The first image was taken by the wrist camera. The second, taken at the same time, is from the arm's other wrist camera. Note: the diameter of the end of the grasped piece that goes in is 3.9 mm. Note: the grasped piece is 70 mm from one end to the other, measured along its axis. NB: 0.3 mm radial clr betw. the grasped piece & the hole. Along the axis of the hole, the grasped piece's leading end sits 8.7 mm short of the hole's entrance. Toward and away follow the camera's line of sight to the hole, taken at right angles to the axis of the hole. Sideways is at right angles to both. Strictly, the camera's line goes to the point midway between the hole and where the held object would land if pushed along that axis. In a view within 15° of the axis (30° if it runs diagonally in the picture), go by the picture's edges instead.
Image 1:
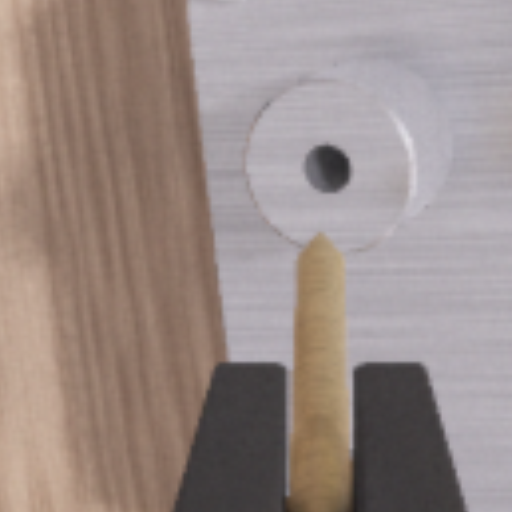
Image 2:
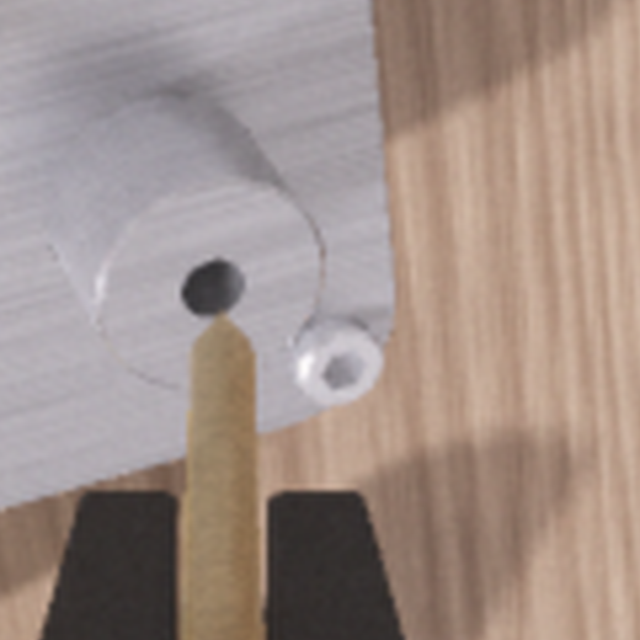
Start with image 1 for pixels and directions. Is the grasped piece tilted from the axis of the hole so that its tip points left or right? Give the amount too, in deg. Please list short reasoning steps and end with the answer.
Tip at (320, 235)
30 mm back along its center line: (320, 412)
If it were straight, that would be at (176, 340)
The difference has a component of 133.2 px right
At about 13.86 px/mm, that's 133.2 / 13.86 = 9.6 mm
Its rear end leans asin(9.6 / 30) = 19° that way, so its tip points left
Answer: 19° left
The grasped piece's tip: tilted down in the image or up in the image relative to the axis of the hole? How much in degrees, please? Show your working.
Tip at (320, 235)
30 mm back along its center line: (320, 412)
If it were straight, that would be at (176, 340)
The difference has a component of 64.5 px down in the image
At about 13.66 px/mm, that's 64.5 / 13.66 = 4.7 mm
Its rear end leans asin(4.7 / 30) = 9° that way, so its tip points up in the image
Answer: 9° up
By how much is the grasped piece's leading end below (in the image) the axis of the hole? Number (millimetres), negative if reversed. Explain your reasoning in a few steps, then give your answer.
Tip at (320, 235), hole at (327, 168)
Gap along the axis ≈ 8.7 mm
Pushed straight in, it lands at (352, 211)
Its miss has a component of 40.1 px down in the image
Scale that way ≈ 10.99 px/mm
Offset = 40.1 / 10.99 = 3.6 mm
Answer: +3.6
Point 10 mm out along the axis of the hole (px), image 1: (288, 194)
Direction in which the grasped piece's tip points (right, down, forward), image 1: [0.00, -0.25, 0.97]
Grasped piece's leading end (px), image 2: (222, 316)
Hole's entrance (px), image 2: (213, 288)
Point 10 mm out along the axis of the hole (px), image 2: (264, 369)
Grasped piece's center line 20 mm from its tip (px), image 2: (222, 465)
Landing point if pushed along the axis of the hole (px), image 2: (179, 247)
